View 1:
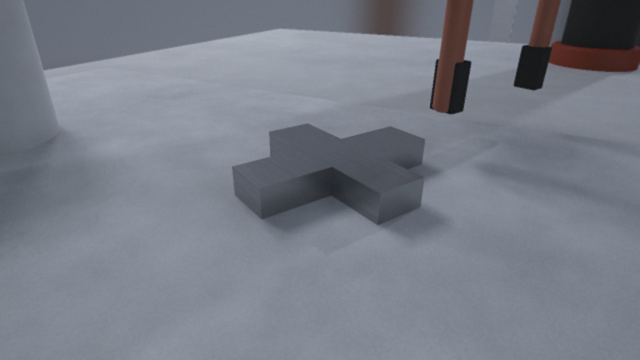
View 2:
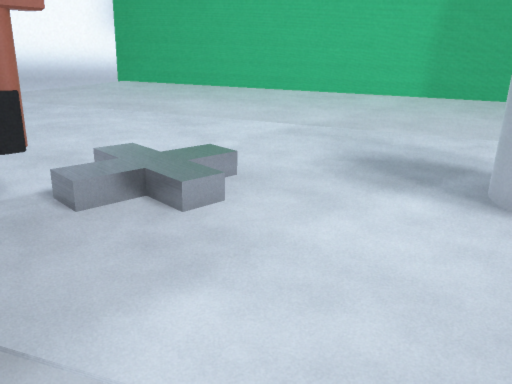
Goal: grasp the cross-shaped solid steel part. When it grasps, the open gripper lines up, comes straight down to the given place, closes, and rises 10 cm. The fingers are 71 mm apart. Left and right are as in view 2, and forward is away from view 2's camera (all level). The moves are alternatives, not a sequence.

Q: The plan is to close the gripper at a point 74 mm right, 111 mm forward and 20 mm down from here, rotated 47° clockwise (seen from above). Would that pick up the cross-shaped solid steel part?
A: No.

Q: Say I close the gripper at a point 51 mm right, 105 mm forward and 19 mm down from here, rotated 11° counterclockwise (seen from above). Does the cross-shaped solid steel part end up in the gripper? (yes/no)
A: no

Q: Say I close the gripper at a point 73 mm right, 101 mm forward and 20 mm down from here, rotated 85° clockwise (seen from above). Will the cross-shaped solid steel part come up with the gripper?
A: No

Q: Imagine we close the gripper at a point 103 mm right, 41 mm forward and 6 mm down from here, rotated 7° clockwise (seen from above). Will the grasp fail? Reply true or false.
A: true

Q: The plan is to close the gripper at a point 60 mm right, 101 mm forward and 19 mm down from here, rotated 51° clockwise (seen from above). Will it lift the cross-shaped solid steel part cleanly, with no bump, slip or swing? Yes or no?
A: No

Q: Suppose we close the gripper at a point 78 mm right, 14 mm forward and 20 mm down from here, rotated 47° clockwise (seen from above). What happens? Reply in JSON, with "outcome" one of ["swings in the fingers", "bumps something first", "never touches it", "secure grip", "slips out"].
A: {"outcome": "never touches it"}
